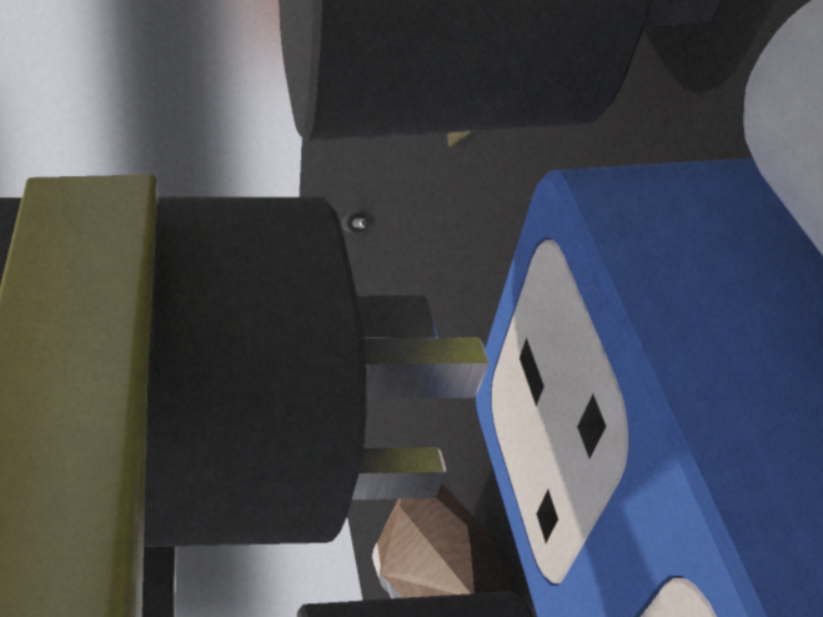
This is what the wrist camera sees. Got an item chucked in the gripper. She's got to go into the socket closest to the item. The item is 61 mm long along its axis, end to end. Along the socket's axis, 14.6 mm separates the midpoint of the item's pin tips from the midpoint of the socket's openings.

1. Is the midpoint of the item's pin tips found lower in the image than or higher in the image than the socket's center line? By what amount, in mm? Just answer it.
higher, 7.3 mm

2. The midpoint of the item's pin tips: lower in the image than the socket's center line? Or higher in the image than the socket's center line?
higher

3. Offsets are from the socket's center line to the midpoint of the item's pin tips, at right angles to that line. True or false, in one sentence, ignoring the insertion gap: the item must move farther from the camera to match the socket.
True, it must move farther from the camera.

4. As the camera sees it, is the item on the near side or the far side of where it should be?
the near side

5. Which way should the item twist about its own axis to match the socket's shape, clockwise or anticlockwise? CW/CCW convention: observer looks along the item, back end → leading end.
clockwise

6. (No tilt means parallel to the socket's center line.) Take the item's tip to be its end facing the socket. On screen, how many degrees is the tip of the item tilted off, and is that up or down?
3°, down

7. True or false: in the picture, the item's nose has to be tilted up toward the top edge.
True

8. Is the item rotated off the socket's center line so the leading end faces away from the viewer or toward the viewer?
away

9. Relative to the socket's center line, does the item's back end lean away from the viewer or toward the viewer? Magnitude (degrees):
toward, 3°

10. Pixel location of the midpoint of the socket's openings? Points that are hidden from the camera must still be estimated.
(546, 414)

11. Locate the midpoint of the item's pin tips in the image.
(442, 366)

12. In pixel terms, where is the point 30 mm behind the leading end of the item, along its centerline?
(218, 369)

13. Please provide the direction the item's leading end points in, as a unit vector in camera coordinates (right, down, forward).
[1.00, -0.01, 0.05]

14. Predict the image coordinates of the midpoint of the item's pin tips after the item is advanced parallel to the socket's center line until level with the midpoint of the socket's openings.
(551, 360)
